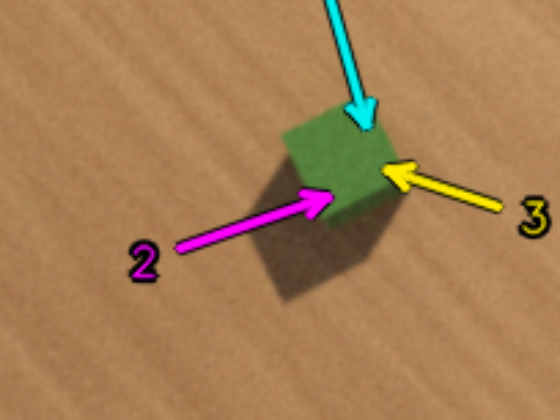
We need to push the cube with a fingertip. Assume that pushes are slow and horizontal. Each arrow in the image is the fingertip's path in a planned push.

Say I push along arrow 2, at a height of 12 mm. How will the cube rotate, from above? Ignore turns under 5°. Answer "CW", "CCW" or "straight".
CCW

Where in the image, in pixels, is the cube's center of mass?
[347, 162]

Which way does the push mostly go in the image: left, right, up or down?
right

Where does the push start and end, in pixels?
From [180, 248] to [327, 197]
